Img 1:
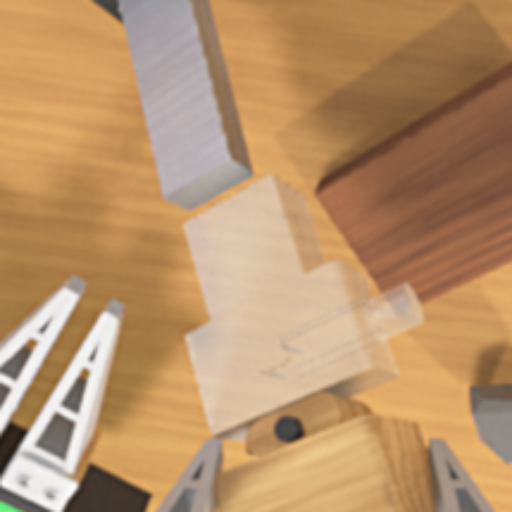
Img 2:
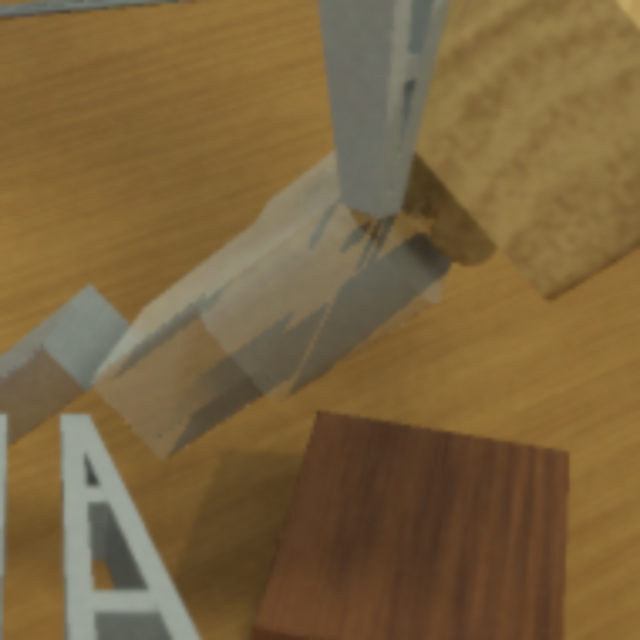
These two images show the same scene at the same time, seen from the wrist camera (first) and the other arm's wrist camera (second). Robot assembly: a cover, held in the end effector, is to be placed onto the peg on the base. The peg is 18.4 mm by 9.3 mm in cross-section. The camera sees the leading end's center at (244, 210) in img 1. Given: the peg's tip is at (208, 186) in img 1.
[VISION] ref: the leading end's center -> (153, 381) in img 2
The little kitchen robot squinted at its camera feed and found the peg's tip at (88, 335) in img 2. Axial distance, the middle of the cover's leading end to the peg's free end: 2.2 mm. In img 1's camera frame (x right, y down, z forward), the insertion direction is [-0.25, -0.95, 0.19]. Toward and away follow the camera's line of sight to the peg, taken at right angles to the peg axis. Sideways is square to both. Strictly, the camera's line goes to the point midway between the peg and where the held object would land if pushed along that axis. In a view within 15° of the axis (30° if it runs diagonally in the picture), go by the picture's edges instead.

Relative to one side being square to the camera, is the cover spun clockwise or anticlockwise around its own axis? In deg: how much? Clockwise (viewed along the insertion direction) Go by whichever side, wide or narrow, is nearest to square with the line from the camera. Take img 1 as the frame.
25 degrees anticlockwise

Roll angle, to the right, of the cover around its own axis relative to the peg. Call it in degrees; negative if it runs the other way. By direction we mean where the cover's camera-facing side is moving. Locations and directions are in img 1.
2

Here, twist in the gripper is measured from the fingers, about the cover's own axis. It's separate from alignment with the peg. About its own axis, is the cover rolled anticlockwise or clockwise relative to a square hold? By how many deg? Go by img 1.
27 degrees anticlockwise

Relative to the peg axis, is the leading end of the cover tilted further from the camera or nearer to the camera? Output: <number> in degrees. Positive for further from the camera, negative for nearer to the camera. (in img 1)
1

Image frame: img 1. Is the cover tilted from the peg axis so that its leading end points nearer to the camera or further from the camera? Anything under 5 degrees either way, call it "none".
none

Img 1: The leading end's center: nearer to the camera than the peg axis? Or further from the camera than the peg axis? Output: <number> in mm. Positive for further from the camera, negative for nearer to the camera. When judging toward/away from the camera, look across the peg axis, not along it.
9.6

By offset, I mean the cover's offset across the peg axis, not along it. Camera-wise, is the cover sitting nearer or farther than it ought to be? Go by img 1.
farther

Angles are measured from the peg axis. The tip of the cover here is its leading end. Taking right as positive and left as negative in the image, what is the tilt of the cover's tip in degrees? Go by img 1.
-3°

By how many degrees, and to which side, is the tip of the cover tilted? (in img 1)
3° to the left
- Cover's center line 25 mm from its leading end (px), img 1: (274, 309)
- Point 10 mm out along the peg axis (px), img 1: (219, 228)
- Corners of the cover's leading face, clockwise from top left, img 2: (145, 305), (212, 379), (162, 464), (87, 383)
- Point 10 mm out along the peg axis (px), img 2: (133, 301)
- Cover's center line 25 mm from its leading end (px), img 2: (279, 290)
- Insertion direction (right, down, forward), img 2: [-0.60, 0.47, 0.64]
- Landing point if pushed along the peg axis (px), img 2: (143, 388)
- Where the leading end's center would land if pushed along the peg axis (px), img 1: (242, 201)
